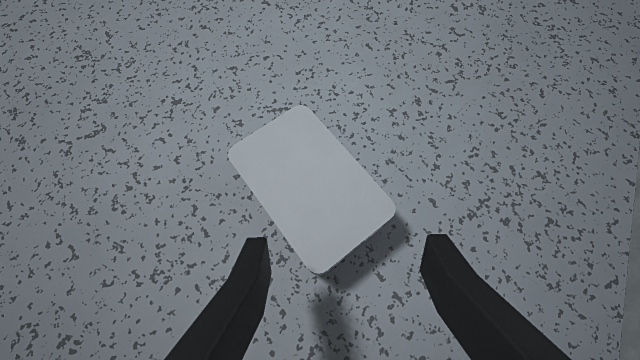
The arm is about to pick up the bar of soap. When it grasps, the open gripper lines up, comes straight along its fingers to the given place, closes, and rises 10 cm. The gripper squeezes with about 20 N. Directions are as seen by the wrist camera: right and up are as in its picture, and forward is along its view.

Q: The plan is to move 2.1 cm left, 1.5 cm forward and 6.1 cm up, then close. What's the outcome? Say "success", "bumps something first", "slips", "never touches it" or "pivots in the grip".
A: never touches it

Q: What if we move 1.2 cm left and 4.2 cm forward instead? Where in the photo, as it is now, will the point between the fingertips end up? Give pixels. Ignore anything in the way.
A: [317, 235]

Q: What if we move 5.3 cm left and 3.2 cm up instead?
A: [216, 177]
